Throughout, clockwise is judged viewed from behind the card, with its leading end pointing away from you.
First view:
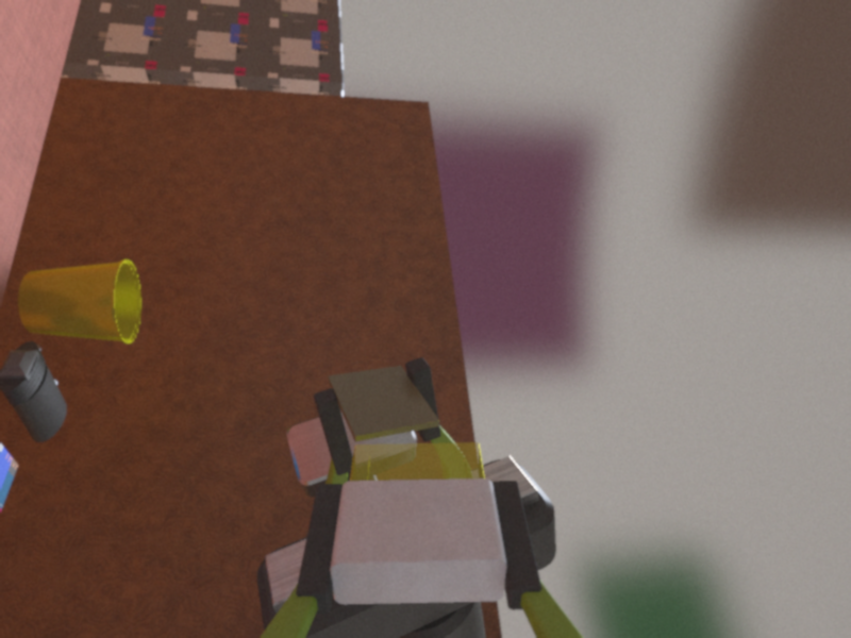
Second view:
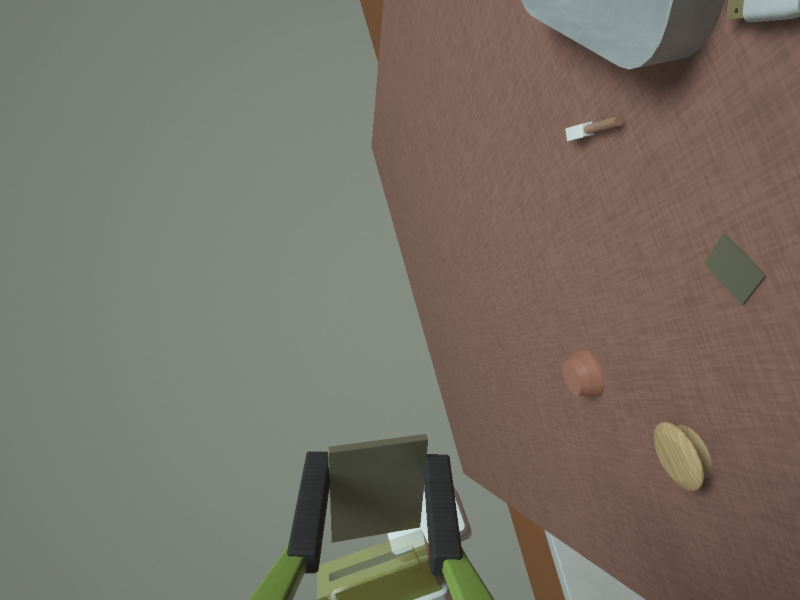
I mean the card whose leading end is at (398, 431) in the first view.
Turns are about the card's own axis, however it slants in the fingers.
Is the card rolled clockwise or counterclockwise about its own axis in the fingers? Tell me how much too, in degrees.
Counterclockwise, 12°
